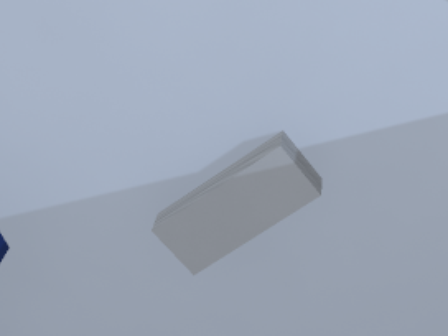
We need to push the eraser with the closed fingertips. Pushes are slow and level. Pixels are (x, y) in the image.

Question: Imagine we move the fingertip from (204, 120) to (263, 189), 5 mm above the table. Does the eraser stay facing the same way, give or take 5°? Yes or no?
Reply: No
